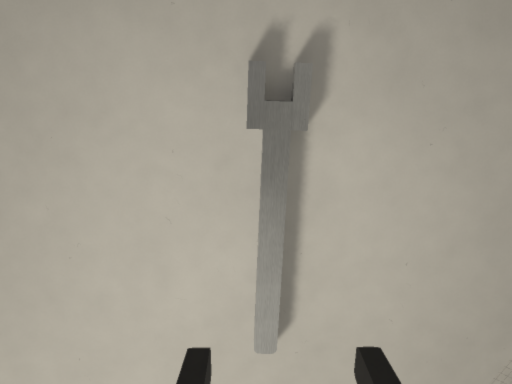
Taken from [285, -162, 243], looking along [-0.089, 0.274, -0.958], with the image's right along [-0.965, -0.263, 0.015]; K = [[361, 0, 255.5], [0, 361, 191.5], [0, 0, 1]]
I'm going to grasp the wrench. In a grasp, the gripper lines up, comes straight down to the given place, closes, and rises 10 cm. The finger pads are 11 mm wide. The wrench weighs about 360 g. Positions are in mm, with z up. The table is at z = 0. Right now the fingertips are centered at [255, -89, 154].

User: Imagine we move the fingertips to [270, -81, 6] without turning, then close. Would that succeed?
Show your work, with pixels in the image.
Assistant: Open fingertips: [210, 207] and [271, 208]
Their height above the table: 6 mm
Way in: a finger hits the wrench at [272, 203].
Answer: No
